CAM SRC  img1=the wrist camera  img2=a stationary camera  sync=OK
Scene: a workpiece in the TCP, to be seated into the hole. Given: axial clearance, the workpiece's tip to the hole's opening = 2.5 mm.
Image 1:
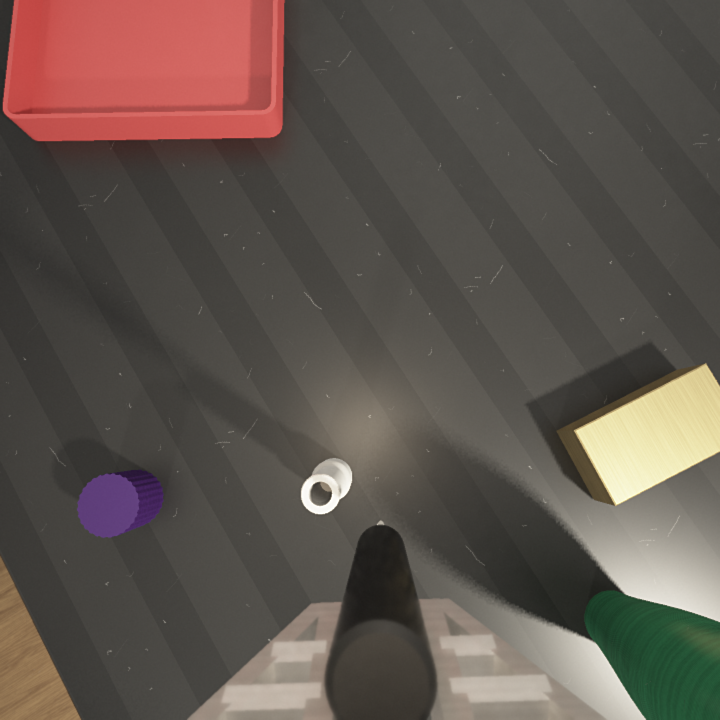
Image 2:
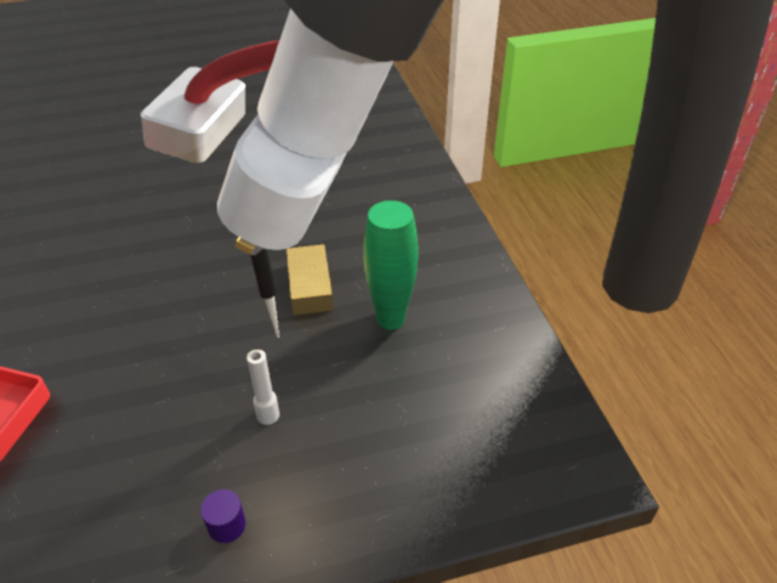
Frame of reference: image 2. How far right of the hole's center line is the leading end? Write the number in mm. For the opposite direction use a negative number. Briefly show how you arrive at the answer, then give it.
Leading end at [278, 336], hole at [255, 356]
Gap along the axis ≈ 2.5 mm
Pushed straight in, it lands at [278, 338]
Its miss has a component of 25.3 px right
Scale that way ≈ 1.3 px/mm
Offset = 25.3 / 1.3 = 19.5 mm
=> 19.5
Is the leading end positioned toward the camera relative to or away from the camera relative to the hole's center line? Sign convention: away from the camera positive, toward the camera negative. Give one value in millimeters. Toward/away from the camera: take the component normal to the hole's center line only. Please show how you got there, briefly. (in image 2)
Leading end at [278, 336], hole at [255, 356]
Gap along the axis ≈ 2.5 mm
Pushed straight in, it lands at [278, 338]
Its miss has a component of 12.9 px away from the camera
Scale that way ≈ 0.95 px/mm
Offset = 12.9 / 0.95 = 13.6 mm
=> 13.6
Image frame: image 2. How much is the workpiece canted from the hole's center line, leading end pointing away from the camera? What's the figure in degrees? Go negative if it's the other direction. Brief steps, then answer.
If it were straight, the workpiece would be seen about 43° from end-on
It's seen about 42° from end-on
Its rear end leans 43 - 42 = 1° toward the camera, so its leading end points away from the camera
=> 1
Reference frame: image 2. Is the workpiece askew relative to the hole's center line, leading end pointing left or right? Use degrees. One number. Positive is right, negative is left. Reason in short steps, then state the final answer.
Leading end at [278, 336]
50 mm back along its center line: [268, 292]
If it were straight, that would be at [270, 291]
The difference has a component of 2.8 px left
At about 1.37 px/mm, that's 2.8 / 1.37 = 2.0 mm
Its rear end leans asin(2.0 / 50) = 2° that way, so its leading end points right
=> 2
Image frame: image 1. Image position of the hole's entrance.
[320, 493]
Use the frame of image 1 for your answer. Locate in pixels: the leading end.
[380, 522]
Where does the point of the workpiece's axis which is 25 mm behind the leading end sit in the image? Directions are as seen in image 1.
[380, 534]
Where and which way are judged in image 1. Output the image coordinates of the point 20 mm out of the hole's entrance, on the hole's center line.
[314, 500]
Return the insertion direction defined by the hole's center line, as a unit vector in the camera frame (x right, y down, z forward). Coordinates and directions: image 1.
[0.01, 0.15, 0.99]
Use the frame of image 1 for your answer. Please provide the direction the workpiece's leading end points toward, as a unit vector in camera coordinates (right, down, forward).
[0.04, 0.18, 0.98]
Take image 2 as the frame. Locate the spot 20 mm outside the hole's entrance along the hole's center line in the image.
[252, 339]
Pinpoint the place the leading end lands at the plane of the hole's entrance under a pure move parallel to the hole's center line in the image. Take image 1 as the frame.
[380, 521]
